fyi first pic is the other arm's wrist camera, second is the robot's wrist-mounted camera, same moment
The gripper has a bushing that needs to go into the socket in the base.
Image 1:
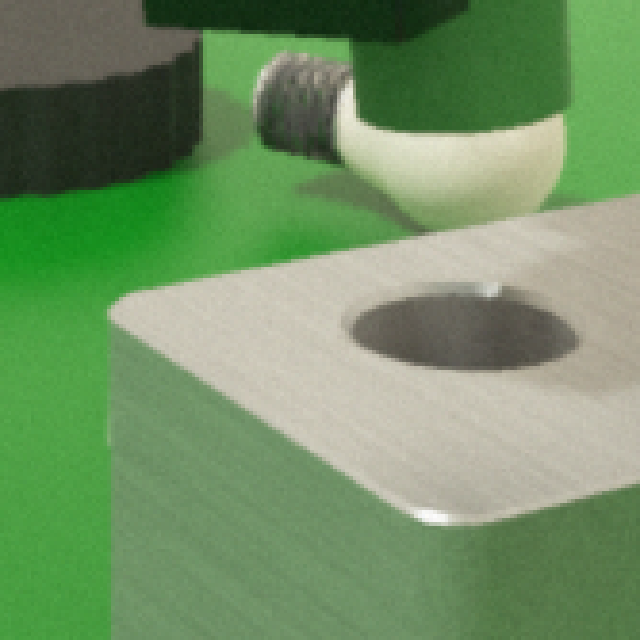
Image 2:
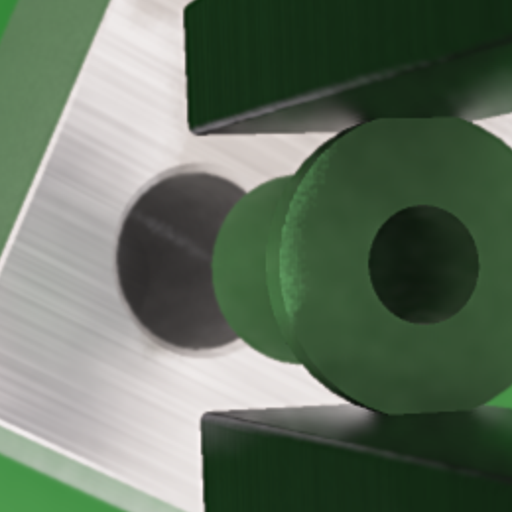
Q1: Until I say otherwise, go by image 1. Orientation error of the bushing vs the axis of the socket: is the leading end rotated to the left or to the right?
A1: right

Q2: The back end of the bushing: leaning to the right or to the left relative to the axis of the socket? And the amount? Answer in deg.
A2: left, 6°

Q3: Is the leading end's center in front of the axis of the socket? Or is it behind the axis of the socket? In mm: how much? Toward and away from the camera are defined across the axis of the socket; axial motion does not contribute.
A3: in front, 1.3 mm

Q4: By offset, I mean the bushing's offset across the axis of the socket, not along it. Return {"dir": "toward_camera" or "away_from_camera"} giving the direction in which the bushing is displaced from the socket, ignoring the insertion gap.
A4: {"dir": "toward_camera"}
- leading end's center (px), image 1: [463, 105]
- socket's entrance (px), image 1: [464, 324]
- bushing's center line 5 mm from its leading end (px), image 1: [459, 30]
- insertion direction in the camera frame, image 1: [-0.03, 0.92, 0.40]
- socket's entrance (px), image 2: [202, 260]
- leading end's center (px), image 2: [302, 269]
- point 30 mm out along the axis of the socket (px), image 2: [418, 236]
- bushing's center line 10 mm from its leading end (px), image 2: [368, 266]
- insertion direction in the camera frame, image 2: [-0.26, 0.05, 0.96]
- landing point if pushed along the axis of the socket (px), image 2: [202, 277]
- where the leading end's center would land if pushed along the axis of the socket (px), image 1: [453, 330]
